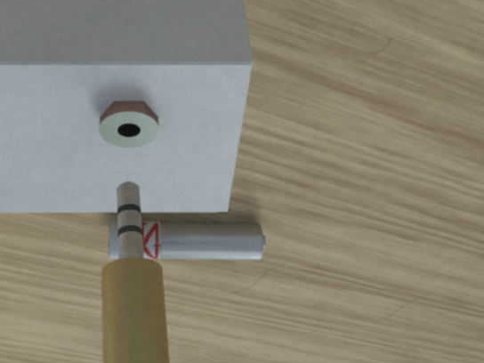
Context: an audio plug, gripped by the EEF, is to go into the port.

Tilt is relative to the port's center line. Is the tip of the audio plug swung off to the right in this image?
No.

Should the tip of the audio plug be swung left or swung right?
It should be swung right.

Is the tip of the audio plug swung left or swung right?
It's swung left.

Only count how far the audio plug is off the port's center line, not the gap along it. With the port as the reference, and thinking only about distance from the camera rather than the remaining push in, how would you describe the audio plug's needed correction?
Further from the camera

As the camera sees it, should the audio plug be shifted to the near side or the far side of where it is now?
the far side

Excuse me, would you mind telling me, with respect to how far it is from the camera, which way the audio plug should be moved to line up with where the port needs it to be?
Farther from the camera
